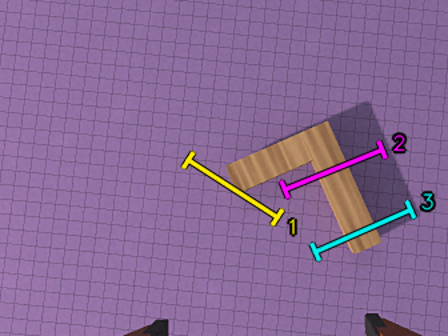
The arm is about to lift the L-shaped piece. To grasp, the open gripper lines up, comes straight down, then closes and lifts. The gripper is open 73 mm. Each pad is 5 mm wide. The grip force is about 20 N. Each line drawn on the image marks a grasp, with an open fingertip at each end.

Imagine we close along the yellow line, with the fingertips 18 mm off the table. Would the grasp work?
No
